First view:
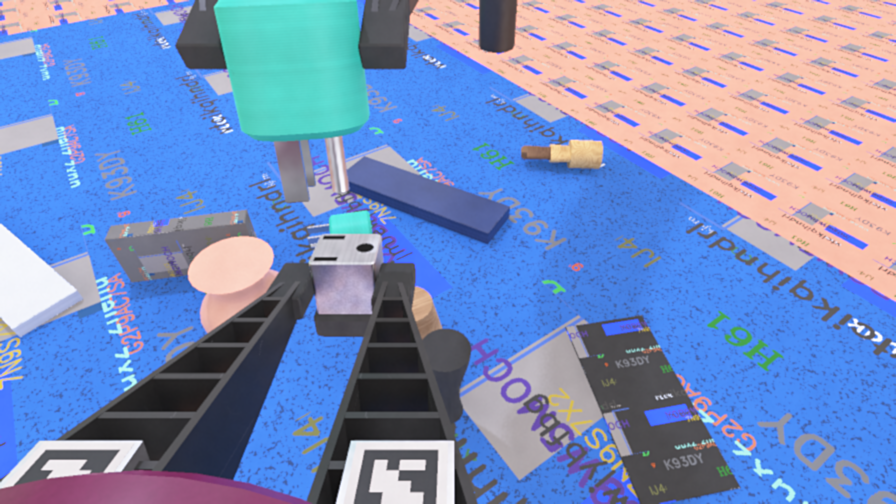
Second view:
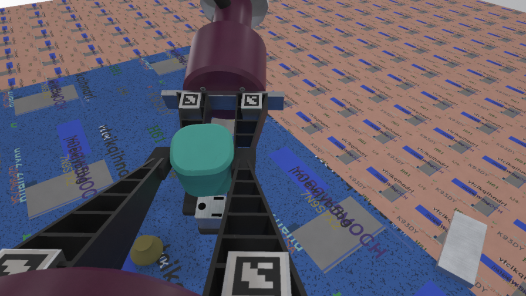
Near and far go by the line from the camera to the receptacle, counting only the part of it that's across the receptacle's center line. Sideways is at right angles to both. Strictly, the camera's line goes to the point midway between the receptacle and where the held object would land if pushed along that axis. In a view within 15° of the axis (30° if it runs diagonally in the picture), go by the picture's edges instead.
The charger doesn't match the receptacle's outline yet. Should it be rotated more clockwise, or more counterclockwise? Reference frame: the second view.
It should be rotated more clockwise.
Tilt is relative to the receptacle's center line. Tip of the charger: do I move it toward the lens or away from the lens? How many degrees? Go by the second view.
Toward the lens, 6.2°
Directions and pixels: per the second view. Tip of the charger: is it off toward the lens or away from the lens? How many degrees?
Away from the lens, 6.2°
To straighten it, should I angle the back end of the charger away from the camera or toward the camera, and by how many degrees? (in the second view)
Away from the camera, 6.2 degrees
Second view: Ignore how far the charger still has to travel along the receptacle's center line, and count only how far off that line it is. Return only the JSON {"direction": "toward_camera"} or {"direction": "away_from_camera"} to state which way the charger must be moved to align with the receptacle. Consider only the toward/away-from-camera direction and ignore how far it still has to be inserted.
{"direction": "toward_camera"}
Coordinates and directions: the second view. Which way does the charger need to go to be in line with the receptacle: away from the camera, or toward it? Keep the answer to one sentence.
It needs to go toward the camera.
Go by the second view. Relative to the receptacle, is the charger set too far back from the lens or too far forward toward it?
Too far back from the lens, 3.0 mm.
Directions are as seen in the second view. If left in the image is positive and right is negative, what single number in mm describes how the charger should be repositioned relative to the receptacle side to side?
+5.7 mm
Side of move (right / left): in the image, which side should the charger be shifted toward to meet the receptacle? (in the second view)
Left
